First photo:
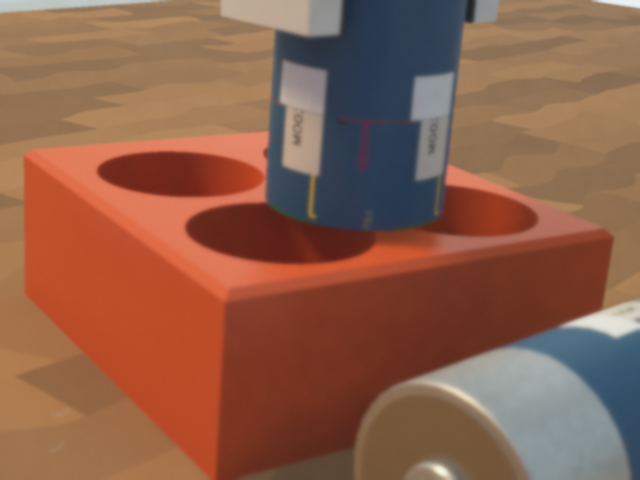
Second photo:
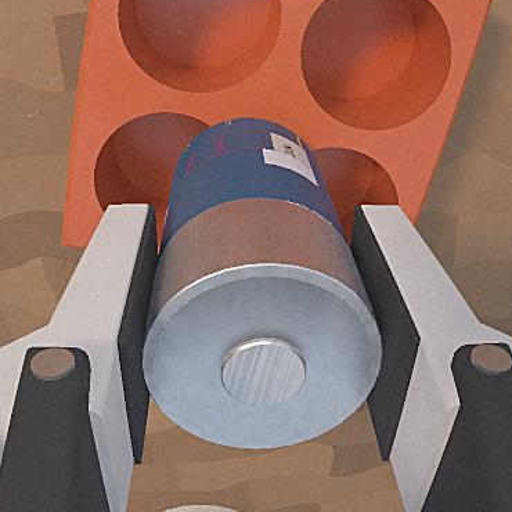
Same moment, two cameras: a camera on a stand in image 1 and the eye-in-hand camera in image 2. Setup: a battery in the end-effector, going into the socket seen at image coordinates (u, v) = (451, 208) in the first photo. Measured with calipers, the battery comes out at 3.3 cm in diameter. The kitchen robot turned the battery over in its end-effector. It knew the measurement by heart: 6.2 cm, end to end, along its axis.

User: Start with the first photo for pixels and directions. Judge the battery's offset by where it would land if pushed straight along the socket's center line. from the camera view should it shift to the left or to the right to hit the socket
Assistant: to the right

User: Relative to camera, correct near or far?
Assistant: Far

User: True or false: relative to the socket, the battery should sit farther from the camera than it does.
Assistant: True

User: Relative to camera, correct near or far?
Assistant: Far
